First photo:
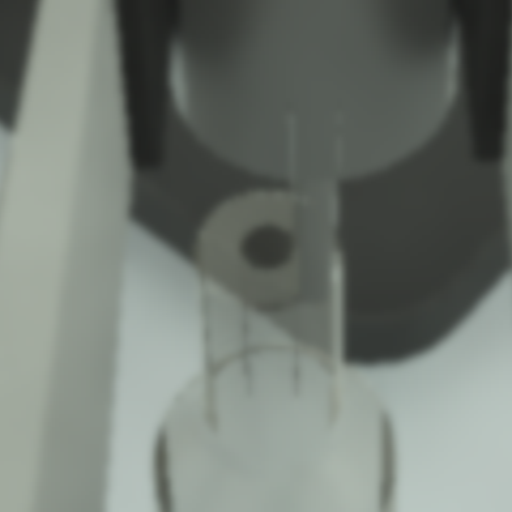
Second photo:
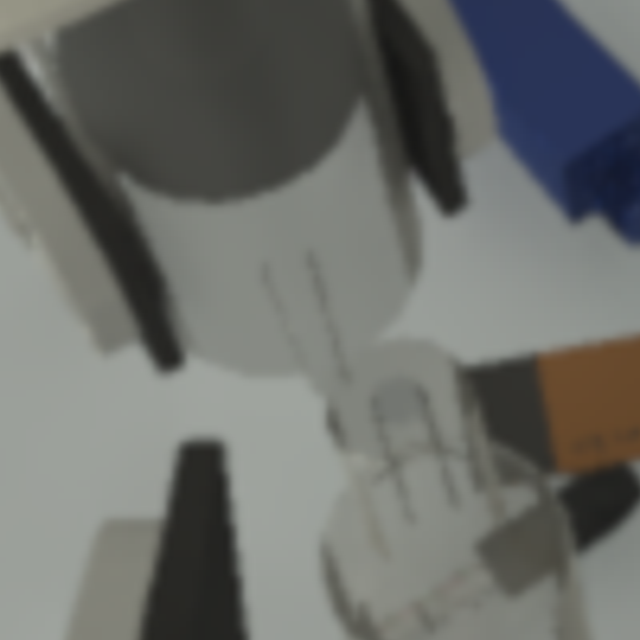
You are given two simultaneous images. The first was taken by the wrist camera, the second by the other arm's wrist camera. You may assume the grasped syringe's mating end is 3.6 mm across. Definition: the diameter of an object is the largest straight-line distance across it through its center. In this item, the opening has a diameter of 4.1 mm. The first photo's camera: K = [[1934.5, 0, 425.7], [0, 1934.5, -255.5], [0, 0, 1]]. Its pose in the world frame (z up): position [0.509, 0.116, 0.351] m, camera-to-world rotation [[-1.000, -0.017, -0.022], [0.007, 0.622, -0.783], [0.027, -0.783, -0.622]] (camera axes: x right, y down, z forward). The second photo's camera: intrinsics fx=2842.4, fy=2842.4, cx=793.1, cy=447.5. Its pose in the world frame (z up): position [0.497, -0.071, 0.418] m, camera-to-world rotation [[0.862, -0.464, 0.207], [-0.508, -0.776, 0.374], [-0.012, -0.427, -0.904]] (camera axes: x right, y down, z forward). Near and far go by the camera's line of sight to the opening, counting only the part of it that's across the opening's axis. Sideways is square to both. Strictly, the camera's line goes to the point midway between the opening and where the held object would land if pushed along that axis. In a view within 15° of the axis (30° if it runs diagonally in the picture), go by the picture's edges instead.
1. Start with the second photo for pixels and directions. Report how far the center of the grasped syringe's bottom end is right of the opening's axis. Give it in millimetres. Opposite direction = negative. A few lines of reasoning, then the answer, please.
Bottom at [329, 381], opening at [398, 400]
Gap along the axis ≈ 0.2 mm
Pushed straight in, it lands at [330, 383]
Its miss has a component of 59.3 px left
Scale that way ≈ 13.63 px/mm
Offset = 59.3 / 13.63 = 4.4 mm
Answer: -4.4

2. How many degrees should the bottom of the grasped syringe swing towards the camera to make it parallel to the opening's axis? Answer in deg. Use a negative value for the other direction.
3

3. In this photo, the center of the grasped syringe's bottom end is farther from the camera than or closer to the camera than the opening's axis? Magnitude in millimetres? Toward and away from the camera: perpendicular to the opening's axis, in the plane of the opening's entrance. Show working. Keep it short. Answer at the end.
The second photo: bottom at [329, 381], opening at [398, 400]
The first photo: bottom at [314, 289], opening at [267, 247]
Let g be the gap along the axis, d the offset away from the second photo's camera, and s the offset to the right in the second photo
s ≈ -4.4 mm
In the second photo it looks 2.8 mm out along the axis: 0.46 g + 0.89 d + 0.02 s = 2.8
In the first photo it looks -3.2 mm out along the axis: 0.6 g - 0.77 d + 0.21 s = -3.2
Solving: g = 0.2 mm, d = 3.1 mm
Answer: Farther, 3.1 mm

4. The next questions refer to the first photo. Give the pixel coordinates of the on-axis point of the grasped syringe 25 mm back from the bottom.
[314, 44]

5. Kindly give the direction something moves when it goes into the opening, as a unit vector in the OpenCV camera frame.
[-0.03, 0.78, 0.62]

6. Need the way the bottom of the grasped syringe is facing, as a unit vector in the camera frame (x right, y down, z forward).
[-0.04, 0.82, 0.58]

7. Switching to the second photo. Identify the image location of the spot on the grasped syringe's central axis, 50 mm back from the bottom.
[205, 34]

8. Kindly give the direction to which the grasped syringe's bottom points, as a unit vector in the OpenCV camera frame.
[-0.01, 0.38, 0.92]

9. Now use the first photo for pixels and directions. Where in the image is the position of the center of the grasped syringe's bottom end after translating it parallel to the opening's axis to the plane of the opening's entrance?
[314, 291]

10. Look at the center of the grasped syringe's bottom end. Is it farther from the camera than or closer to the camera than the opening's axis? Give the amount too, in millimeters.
Closer, 4.2 mm

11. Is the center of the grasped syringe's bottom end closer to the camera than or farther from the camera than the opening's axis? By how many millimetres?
Closer, 4.2 mm
